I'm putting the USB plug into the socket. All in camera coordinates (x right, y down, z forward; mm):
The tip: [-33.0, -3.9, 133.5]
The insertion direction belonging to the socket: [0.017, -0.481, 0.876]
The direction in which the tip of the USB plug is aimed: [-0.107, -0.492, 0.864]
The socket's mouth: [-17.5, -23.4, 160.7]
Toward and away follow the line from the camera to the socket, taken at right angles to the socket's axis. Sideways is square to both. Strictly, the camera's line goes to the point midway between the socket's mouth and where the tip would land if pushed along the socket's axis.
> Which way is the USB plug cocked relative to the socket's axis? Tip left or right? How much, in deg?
left, 7°
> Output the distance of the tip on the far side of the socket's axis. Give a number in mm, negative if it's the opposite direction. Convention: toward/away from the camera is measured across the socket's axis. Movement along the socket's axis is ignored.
9.9
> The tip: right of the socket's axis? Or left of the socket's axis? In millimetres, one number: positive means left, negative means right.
11.9
